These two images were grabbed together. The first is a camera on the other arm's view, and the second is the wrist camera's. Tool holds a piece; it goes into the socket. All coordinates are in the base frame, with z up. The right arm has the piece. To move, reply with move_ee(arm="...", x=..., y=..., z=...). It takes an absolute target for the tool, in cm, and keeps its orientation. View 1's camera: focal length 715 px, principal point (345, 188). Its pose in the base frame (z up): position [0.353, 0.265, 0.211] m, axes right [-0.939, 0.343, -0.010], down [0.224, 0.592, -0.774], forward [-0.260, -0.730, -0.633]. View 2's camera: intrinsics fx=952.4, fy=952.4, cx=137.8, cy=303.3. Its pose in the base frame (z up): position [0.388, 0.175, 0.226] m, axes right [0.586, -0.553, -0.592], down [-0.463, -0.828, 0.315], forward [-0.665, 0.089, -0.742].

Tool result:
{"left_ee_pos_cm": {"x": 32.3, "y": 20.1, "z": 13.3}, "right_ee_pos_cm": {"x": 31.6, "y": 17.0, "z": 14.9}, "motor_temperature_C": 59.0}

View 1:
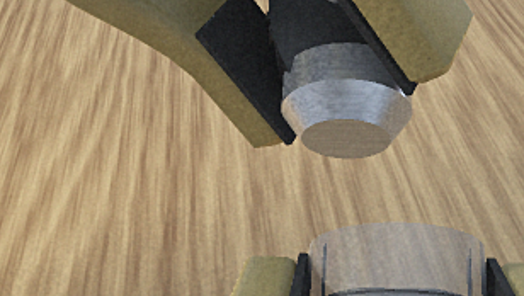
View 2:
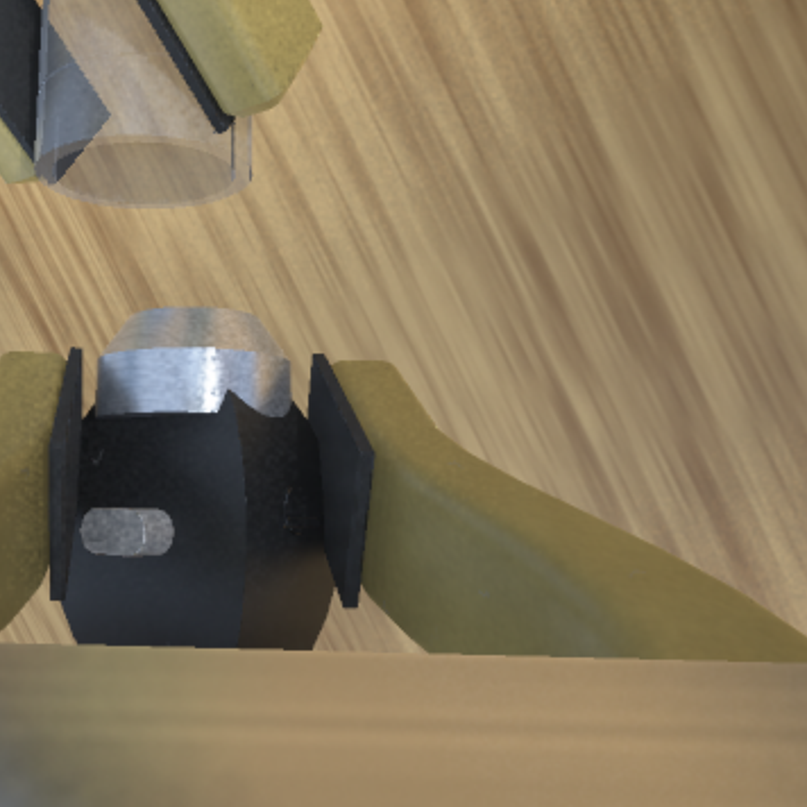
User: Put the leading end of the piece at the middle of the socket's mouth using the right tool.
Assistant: move_ee(arm="right", x=31.5, y=18.8, z=14.0)

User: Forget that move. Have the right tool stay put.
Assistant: move_ee(arm="right", x=31.6, y=17.0, z=14.9)
